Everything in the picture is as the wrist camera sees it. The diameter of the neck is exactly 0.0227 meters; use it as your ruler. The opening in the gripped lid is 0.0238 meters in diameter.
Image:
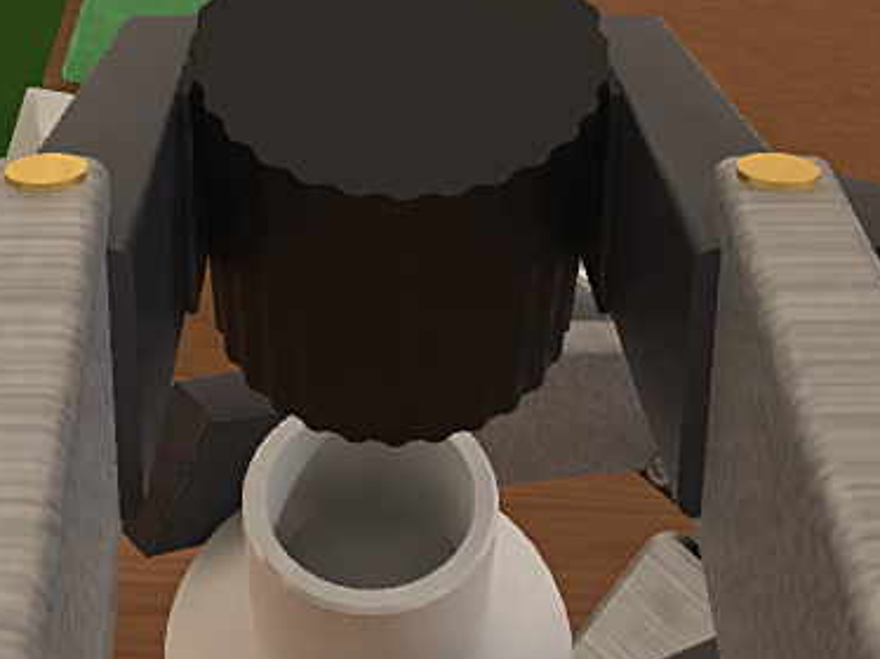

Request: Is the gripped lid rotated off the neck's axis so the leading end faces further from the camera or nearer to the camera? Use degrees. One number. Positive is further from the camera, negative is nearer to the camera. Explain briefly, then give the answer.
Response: If it were straight, the gripped lid would be seen about 39° from end-on
It's seen about 38° from end-on
Its tail end leans 39 - 38 = 1° nearer to the camera, so its leading end points further from the camera
=> +1

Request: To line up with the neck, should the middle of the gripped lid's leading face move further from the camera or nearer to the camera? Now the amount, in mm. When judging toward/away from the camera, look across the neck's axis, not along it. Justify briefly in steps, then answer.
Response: Leading end at (392, 293), neck at (370, 494)
Gap along the axis ≈ 20.8 mm
Pushed straight on, it lands at (388, 440)
Its miss has a component of 53.9 px further from the camera
Scale that way ≈ 9.57 px/mm
Offset = 53.9 / 9.57 = 5.6 mm
=> nearer, 5.6 mm

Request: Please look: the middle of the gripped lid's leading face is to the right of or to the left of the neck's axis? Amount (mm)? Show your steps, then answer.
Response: Leading end at (392, 293), neck at (370, 494)
Gap along the axis ≈ 20.8 mm
Pushed straight on, it lands at (388, 440)
Its miss has a component of 17.4 px to the right
Scale that way ≈ 11.21 px/mm
Offset = 17.4 / 11.21 = 1.6 mm
=> right, 1.6 mm
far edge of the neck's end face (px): (372, 393)
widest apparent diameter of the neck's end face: 246 px
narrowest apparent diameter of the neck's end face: 212 px
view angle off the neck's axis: 33°
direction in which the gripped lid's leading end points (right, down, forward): [0.00, 0.71, 0.70]
